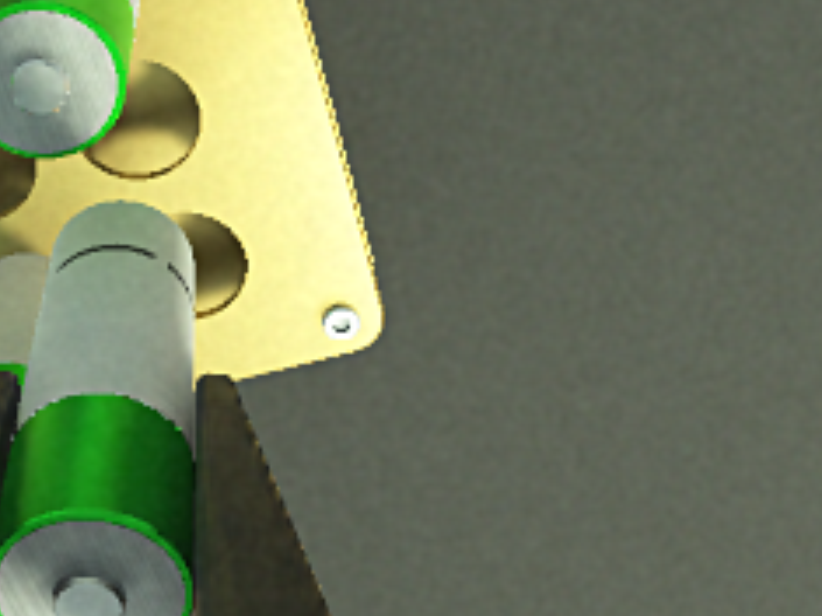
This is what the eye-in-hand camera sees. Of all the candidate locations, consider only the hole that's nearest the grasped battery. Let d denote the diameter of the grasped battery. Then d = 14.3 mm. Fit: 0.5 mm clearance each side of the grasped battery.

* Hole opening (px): x=135, y=120
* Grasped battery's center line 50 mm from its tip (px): x=89, y=595
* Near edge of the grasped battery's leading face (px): x=130, y=199
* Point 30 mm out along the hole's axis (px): x=120, y=245
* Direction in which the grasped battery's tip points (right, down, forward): [-0.03, -0.42, 0.91]
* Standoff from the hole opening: 25 mm
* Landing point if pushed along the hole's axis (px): x=134, y=158
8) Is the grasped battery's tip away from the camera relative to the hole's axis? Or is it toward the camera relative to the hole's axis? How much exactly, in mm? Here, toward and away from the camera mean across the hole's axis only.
Away, 5 mm
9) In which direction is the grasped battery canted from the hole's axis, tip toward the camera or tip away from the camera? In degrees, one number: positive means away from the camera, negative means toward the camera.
+3
